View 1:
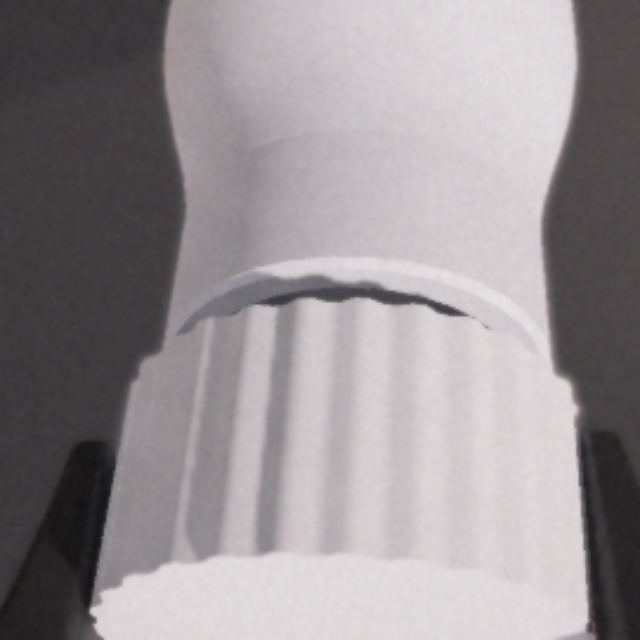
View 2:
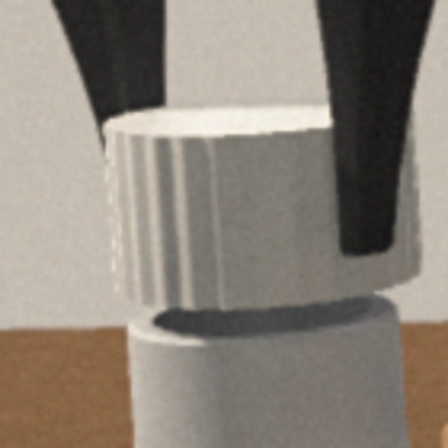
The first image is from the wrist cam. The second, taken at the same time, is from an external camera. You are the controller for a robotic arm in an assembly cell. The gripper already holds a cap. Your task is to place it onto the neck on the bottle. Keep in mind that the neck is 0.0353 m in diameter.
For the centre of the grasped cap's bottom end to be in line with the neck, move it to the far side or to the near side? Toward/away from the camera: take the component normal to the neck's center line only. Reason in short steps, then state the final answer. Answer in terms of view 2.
View 2: leading end at (269, 278), neck at (262, 312)
View 1: leading end at (352, 428), neck at (356, 381)
Let g be the gap along the axis, d the offset away from view 2's camera, and s the offset to the right in view 2
s ≈ 1.2 mm
In view 2 it looks 4.3 mm out along the axis: 0.98 g + 0.19 d = 4.3
In view 1 it looks -0.1 mm across the axis (right is positive): 0.8 d - 0.6 s = -0.1
Solving: g = 4.2 mm, d = 0.8 mm
Answer: Near side
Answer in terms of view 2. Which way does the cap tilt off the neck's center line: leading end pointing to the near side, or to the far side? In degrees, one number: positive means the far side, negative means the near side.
0
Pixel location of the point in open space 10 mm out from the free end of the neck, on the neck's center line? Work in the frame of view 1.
(351, 477)
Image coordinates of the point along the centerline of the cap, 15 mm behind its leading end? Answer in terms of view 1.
(344, 579)
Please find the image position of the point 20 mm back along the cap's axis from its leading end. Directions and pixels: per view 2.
(259, 126)
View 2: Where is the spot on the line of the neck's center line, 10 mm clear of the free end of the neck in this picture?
(257, 236)
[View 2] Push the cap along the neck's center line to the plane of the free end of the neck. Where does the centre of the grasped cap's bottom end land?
(271, 310)
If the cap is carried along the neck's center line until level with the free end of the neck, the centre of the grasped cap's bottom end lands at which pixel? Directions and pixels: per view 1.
(354, 389)
